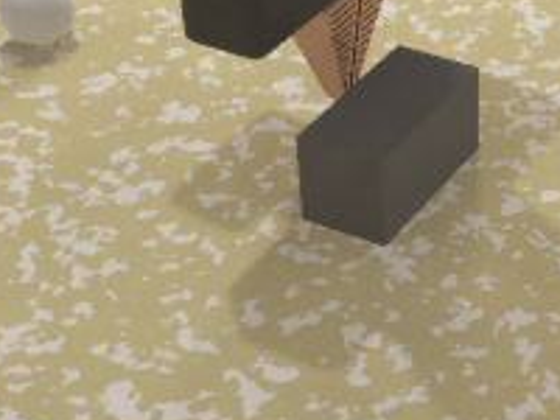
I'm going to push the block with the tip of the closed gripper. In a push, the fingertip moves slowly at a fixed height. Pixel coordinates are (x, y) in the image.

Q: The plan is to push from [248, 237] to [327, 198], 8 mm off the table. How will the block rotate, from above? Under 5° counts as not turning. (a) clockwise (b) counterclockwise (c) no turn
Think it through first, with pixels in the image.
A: In the image, it goes mostly right.
The center of mass is at [391, 142]. Projected to the push's height, it's at [392, 166].
The push's line passes through the center of mass.
Pushing right, through the center of mass, slides it with almost no turn.
Answer: c
